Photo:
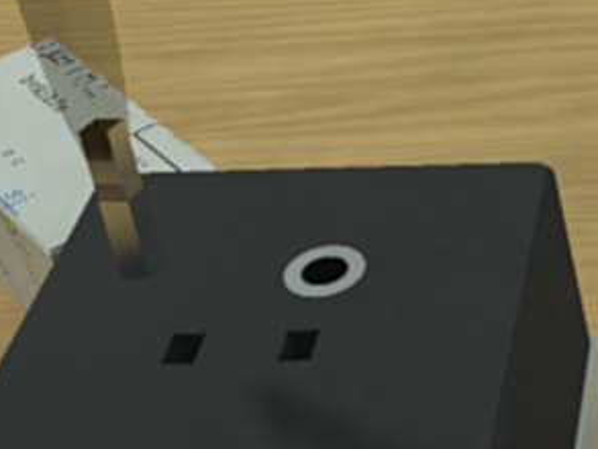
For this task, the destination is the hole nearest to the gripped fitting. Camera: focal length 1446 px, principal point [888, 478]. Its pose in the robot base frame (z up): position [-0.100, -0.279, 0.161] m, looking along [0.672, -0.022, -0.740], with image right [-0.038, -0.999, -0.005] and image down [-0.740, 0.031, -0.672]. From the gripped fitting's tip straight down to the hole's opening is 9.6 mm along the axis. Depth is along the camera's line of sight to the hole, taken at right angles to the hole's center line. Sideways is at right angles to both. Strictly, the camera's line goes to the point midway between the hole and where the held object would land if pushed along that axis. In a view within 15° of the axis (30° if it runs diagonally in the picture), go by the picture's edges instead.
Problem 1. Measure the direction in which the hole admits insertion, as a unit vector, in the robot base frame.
[0.00, 0.00, -1.00]

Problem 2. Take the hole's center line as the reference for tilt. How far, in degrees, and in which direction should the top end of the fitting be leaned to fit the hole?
9° to the left

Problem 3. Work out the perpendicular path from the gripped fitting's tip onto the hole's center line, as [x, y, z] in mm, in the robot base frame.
[-2.6, -1.8, 0.0]

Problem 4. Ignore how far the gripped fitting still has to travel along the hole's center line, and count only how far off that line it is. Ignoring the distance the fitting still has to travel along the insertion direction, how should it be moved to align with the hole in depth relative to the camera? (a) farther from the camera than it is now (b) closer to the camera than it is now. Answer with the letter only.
b

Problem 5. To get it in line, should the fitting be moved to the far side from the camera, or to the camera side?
To the camera side, 3.2 mm.

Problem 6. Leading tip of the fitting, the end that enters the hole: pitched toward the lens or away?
Toward the lens

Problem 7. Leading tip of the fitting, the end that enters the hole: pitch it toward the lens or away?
Away

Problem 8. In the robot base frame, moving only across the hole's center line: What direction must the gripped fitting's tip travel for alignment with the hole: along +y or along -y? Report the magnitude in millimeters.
-y, 1.8 mm

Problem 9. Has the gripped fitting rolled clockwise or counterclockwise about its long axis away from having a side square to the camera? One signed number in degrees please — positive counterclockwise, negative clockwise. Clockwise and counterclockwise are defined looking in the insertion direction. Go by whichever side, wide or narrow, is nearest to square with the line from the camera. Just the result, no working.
-26

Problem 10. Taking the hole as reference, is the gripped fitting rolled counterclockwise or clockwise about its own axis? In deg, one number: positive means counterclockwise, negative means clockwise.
+1

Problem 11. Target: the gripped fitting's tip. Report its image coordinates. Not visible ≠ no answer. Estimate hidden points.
[143, 271]

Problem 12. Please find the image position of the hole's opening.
[183, 348]

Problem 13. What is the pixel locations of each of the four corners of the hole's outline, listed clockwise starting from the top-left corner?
[173, 333], [205, 333], [193, 362], [160, 363]

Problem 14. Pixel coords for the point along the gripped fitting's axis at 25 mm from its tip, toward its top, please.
[80, 52]

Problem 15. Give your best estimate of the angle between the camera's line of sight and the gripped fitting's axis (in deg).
69°

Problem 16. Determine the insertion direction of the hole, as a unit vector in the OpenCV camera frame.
[0.00, 0.67, 0.74]

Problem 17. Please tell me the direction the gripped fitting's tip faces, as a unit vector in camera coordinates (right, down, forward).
[0.00, 0.85, 0.53]

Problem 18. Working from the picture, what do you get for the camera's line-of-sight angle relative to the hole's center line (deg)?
53°

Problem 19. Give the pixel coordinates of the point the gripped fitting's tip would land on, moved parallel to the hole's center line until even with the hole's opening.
[174, 333]

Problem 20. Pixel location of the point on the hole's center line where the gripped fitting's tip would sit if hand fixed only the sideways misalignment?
[152, 285]

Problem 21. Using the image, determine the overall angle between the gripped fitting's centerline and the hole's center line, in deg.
16°
